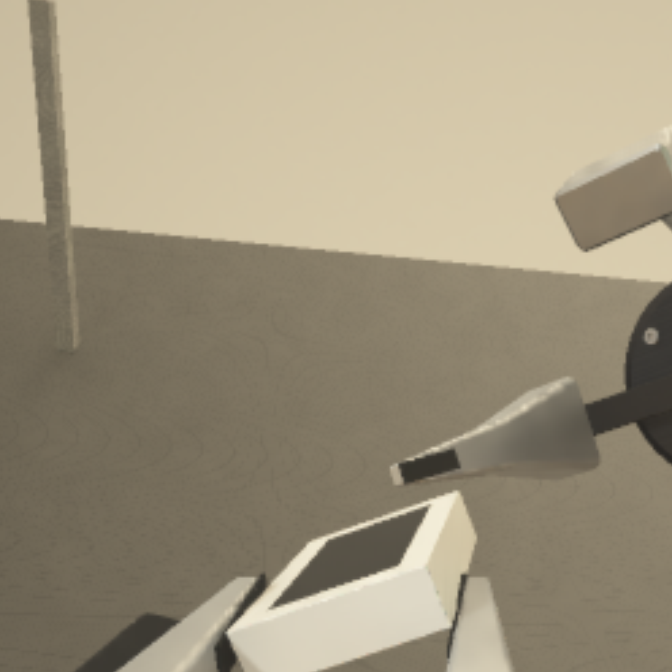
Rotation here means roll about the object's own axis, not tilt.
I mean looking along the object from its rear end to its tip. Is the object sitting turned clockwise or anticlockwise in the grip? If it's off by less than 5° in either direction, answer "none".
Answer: Anticlockwise
